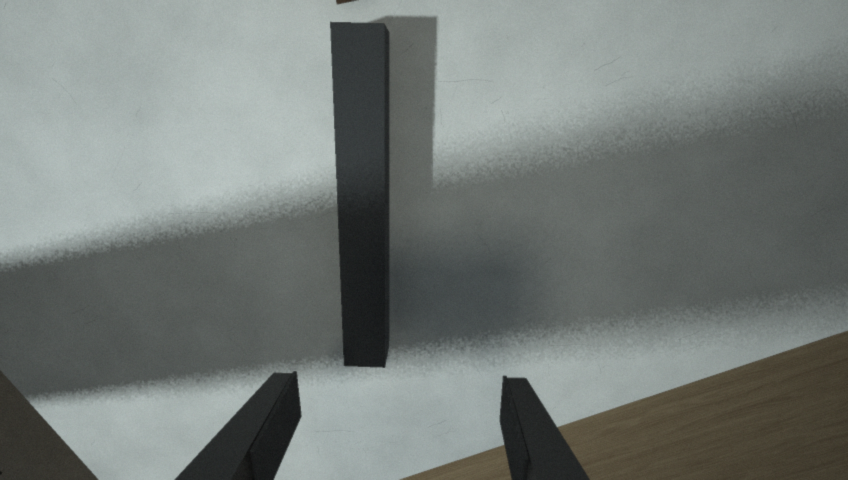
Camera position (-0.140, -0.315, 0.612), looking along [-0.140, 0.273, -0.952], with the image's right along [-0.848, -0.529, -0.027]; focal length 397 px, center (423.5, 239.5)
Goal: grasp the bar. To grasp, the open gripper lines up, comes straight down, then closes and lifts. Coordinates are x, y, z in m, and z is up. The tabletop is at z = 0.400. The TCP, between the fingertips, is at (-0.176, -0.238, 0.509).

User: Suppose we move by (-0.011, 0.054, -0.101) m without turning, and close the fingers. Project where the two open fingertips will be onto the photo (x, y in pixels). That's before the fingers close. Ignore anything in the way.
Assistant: (330, 351) and (436, 353)

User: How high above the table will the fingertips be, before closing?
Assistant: 0.008 m

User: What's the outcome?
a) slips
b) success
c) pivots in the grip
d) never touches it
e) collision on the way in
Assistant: b

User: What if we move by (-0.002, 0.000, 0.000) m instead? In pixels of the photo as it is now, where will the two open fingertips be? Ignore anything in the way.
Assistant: (305, 396) and (506, 401)

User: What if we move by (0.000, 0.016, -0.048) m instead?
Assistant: (319, 344) and (462, 347)

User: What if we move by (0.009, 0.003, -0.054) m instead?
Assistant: (317, 305) and (460, 308)

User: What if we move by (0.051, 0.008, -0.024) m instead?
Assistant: (184, 297) and (359, 300)

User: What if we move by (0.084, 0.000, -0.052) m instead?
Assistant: (158, 214) and (311, 216)

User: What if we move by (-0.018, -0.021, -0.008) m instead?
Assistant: (386, 356) and (581, 360)

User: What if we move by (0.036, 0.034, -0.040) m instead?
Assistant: (218, 347) and (368, 350)

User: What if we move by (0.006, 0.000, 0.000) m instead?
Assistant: (283, 385) and (485, 389)
